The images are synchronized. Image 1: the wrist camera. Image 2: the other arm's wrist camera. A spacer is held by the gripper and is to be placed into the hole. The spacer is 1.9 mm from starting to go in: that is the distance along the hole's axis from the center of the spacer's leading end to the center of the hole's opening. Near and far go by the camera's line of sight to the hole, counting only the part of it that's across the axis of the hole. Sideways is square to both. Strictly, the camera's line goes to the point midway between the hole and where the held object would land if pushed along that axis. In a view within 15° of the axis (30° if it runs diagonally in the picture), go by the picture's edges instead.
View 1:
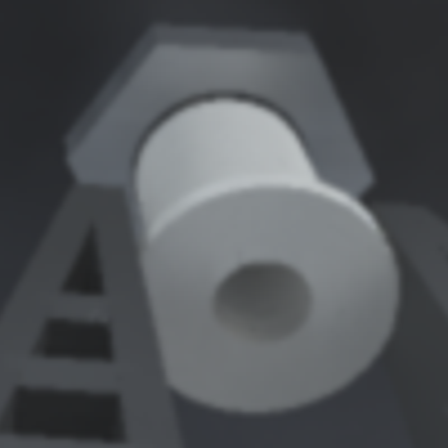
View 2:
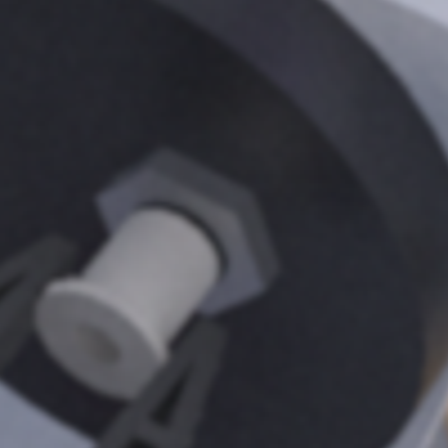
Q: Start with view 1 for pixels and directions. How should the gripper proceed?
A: It's lined up and straight, so push it straight in.
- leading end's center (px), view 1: [220, 176]
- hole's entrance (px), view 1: [219, 170]
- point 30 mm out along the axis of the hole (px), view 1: [277, 355]
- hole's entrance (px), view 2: [178, 243]
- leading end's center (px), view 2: [171, 249]
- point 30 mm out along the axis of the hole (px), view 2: [73, 376]
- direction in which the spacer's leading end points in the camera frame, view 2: [0.58, -0.68, 0.45]
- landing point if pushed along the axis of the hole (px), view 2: [177, 241]
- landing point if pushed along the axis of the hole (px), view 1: [217, 167]
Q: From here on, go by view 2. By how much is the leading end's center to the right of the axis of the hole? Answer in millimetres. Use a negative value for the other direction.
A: -0.3
